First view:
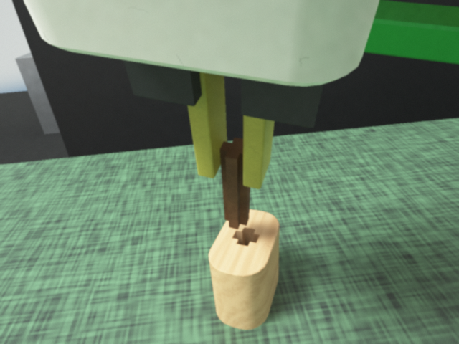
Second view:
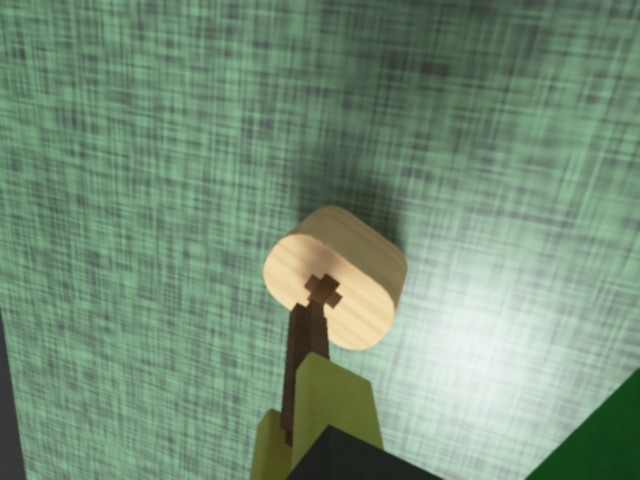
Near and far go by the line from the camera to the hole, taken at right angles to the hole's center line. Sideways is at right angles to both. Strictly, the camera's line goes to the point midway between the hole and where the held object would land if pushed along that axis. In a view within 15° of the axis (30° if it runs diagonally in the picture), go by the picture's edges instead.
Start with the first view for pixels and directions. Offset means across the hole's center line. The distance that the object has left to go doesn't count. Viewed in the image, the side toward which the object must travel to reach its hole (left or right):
Right

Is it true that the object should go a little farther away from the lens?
No

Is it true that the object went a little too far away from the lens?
Yes

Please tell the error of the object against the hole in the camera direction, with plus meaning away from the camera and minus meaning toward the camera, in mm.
+0.7 mm

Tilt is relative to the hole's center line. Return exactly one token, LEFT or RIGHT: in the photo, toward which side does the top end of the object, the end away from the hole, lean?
RIGHT

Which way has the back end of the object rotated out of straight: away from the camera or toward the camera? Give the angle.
Toward the camera, 18°

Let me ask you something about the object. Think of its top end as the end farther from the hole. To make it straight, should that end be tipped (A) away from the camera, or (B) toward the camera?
A
